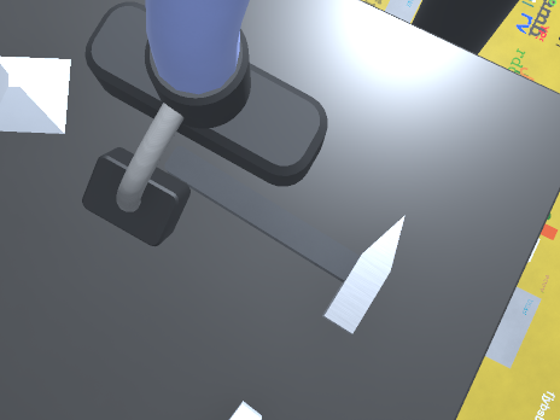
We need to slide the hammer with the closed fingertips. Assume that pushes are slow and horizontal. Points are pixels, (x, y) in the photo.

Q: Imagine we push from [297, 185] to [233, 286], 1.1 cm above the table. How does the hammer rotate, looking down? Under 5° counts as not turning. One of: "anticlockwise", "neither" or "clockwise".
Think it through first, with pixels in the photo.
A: In the photo, it goes mostly down.
The center of mass is at [352, 274].
The push's line passes left of the center of mass.
Pushing down, left of the center of mass, turns it counterclockwise.
Answer: anticlockwise
